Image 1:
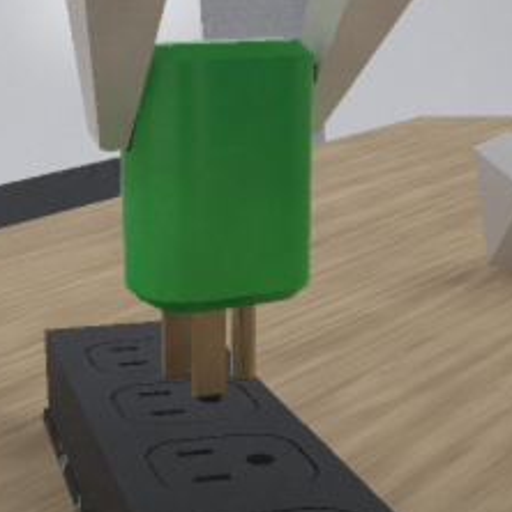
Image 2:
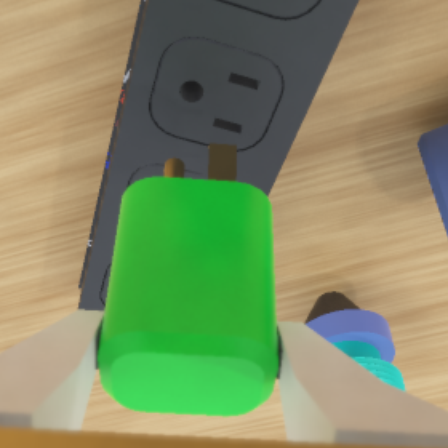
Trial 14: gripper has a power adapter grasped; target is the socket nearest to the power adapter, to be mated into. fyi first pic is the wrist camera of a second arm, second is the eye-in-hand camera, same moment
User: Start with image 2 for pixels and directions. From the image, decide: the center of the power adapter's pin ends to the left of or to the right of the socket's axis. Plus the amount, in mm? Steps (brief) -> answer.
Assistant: Tip at [199, 166], socket at [215, 98]
Gap along the axis ≈ 12.4 mm
Pushed straight in, it lands at [201, 134]
Its miss has a component of 12.4 px to the left
Scale that way ≈ 4.1 px/mm
Offset = 12.4 / 4.1 = 3.0 mm
=> Left, 3.0 mm
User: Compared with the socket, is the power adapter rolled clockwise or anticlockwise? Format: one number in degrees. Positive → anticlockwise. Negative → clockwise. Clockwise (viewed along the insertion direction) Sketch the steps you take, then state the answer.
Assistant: Across its tip, its midline runs from [165, 163] to [233, 168]
Matched to the socket, that would run from [166, 157] to [232, 174]
So it's rolled about 13° anticlockwise
=> 13
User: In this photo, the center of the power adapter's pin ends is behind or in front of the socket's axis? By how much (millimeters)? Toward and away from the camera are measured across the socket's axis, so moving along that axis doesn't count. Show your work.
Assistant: Image 2: tip at [199, 166], socket at [215, 98]
Image 1: tip at [216, 381], socket at [230, 462]
Let g be the gap along the axis, d the offset away from image 2's camera, and s the offset to the right in image 2
s ≈ -3.0 mm
In image 2 it looks 15.5 mm out along the axis: 0.55 g + 0.84 d + 0.01 s = 15.5
In image 1 it looks 15.5 mm out along the axis: 0.92 g + 0.33 d - 0.19 s = 15.5
Solving: g = 12.5 mm, d = 10.3 mm
=> Behind, 10.3 mm
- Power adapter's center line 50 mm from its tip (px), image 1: [215, 119]
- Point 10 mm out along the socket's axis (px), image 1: [230, 412]
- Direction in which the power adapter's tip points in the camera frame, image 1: [0.03, 0.96, 0.28]
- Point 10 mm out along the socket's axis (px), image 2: [214, 123]
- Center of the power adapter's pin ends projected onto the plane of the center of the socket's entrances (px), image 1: [217, 441]
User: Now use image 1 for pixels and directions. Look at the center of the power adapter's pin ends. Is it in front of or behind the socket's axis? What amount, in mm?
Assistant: Behind, 10.6 mm
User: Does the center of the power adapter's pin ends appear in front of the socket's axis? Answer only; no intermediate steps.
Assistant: No
